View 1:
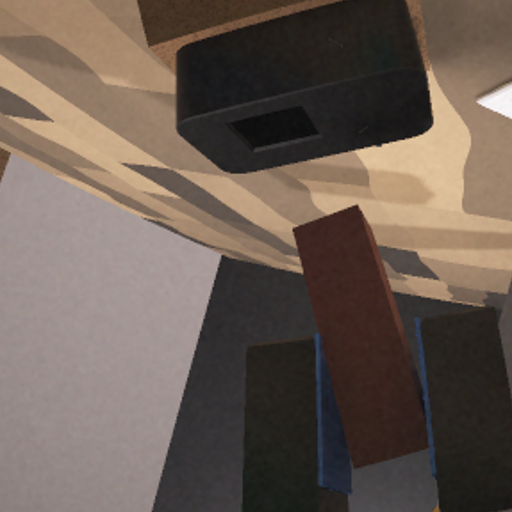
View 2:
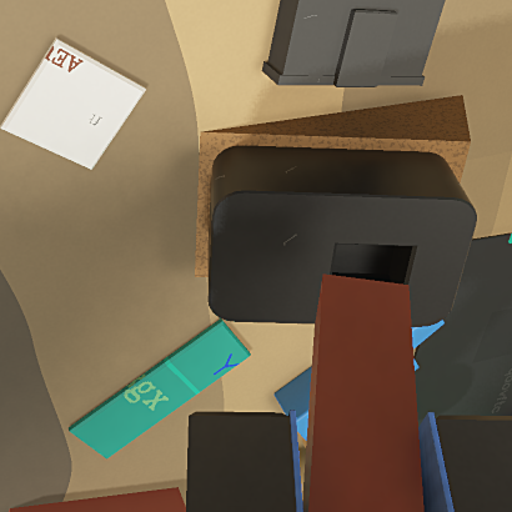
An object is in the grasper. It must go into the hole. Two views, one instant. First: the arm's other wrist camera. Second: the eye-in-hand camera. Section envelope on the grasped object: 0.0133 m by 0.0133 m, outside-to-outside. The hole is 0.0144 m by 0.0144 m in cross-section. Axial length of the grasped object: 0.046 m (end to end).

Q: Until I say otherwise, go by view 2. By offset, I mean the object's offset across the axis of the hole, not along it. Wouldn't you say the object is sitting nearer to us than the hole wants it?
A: Yes

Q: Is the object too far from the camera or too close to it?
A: Too close to the camera, by 11.2 mm.

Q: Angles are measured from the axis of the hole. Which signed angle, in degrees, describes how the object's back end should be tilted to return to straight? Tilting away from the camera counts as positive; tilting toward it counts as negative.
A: -4.3°

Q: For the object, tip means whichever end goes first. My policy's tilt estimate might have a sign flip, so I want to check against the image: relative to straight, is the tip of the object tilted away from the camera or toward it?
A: The tip is tilted toward the camera.

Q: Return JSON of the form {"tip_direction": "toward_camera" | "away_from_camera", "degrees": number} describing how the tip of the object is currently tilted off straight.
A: {"tip_direction": "toward_camera", "degrees": 4.3}

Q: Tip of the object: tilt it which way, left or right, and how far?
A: 11.9° to the left

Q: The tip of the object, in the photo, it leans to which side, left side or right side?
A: right

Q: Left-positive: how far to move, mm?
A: -3.2 mm

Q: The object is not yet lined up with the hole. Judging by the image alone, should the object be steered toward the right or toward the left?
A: Toward the right

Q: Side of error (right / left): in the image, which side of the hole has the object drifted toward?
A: Left
